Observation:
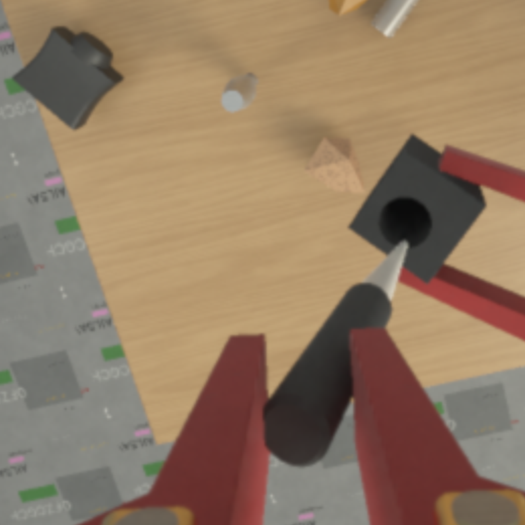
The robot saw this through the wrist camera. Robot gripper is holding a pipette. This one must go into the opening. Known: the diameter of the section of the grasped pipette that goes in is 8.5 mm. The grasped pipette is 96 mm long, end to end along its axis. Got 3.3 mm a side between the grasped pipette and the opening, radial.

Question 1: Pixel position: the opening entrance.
(405, 222)
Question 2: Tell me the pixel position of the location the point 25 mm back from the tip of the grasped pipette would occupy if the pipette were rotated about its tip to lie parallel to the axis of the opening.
(397, 271)
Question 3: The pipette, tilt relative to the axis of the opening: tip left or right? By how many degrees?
right, 6 degrees
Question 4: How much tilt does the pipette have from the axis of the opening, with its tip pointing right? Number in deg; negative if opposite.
6
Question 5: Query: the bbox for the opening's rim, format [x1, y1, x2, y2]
[378, 196, 431, 248]
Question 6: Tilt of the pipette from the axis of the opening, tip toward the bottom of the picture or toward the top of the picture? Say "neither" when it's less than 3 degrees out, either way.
neither
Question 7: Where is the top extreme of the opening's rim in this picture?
(405, 196)
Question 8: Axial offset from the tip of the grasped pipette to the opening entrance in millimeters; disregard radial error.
Unclear from nearly end-on: probably 0 to 13 mm. A look from the side would settle it.
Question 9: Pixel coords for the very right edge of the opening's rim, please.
(432, 224)
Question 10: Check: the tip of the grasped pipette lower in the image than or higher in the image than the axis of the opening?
lower
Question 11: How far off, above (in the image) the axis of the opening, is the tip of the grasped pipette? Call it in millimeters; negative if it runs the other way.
-5.5
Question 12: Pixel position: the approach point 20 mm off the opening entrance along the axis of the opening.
(400, 240)
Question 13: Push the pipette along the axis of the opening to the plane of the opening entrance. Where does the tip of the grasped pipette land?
(404, 241)
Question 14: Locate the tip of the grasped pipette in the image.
(404, 244)
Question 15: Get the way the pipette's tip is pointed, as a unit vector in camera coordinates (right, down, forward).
[0.30, -0.12, 0.95]
